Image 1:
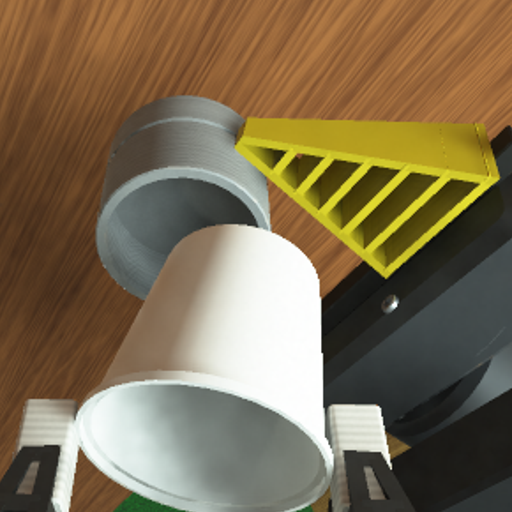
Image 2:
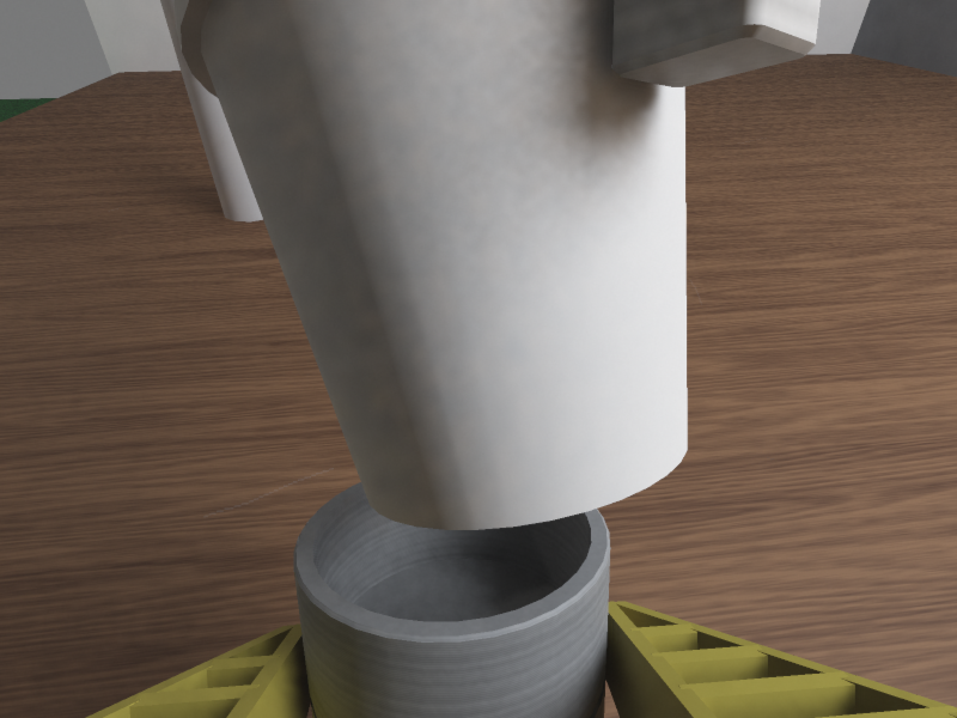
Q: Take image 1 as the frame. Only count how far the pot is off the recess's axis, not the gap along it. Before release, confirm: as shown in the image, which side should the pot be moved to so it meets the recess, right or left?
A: Left
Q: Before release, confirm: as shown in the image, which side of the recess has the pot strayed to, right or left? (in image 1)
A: Right
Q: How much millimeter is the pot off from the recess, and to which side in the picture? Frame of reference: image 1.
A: 14 mm to the right
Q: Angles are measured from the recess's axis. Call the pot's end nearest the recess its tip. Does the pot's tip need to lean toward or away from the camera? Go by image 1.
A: It needs to lean away from the camera.
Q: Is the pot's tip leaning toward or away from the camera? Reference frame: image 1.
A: It's leaning toward the camera.
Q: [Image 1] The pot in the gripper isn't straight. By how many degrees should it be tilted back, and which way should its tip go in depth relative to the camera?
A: 4°, tip away from the camera
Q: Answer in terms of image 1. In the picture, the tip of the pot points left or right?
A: right
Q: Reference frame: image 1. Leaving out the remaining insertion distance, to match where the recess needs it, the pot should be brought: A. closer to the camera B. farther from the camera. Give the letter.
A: B
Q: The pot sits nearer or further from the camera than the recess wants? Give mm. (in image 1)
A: Nearer, 1 mm.
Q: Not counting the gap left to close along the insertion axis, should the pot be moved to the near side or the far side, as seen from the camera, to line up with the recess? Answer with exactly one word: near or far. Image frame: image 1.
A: far
